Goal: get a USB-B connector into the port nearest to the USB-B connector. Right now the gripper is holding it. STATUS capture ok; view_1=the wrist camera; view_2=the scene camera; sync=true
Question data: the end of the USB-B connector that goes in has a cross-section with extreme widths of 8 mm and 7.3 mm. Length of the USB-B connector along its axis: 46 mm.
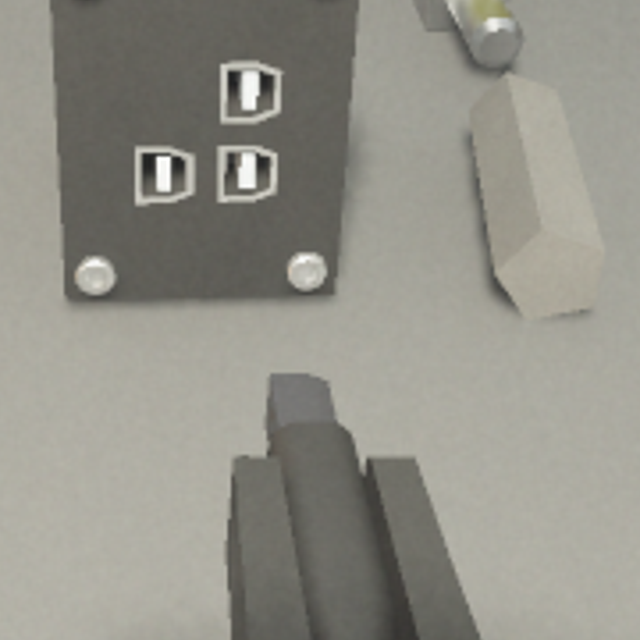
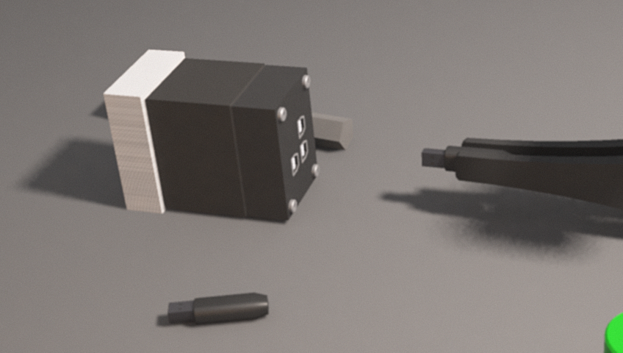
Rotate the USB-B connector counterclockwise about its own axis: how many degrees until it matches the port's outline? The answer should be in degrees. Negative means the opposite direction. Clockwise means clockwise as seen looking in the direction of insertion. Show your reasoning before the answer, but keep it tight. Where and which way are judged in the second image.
Across its tip, its midline runs from [423, 149] to [423, 163]
Matched to the port, that would run from [422, 149] to [423, 162]
So it's rolled about 2° clockwise
=> 2
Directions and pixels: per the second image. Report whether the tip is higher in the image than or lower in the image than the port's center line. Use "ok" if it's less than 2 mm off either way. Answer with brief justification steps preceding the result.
Tip at [423, 156], port at [304, 150]
Gap along the axis ≈ 64.7 mm
Pushed straight in, it lands at [303, 145]
Its miss has a component of 4.9 px toward the top of the picture
Scale that way ≈ 1.9 px/mm
Offset = 4.9 / 1.9 = 2.6 mm
=> Higher
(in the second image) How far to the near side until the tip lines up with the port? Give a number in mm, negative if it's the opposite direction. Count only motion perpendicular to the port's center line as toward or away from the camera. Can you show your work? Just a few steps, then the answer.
The second image: tip at [423, 156], port at [304, 150]
The first image: tip at [296, 397], port at [247, 173]
Let g be the gap along the axis, d the offset away from the second image's camera, and s the offset downward in the second image
s ≈ -2.6 mm
In the second image it looks 60.5 mm out along the axis: 0.94 g + 0.34 d = 60.5
In the first image it looks 0.7 mm across the axis (right is positive): 0.74 d - 0.68 s = 0.7
Solving: g = 64.9 mm, d = -1.4 mm
=> -1.4
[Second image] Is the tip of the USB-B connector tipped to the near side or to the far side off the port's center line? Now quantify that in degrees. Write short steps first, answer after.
If it were straight, the USB-B connector would be seen about 76° from end-on
It's seen about 76° from end-on
Its tail end leans 76 - 76 = 0°
=> 0 degrees
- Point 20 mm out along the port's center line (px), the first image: [259, 235]
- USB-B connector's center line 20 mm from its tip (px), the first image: [317, 506]
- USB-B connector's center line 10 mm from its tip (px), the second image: [442, 157]
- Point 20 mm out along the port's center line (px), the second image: [340, 153]
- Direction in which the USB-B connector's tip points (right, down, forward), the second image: [-0.94, -0.10, 0.33]
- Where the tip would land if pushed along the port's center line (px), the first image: [249, 157]
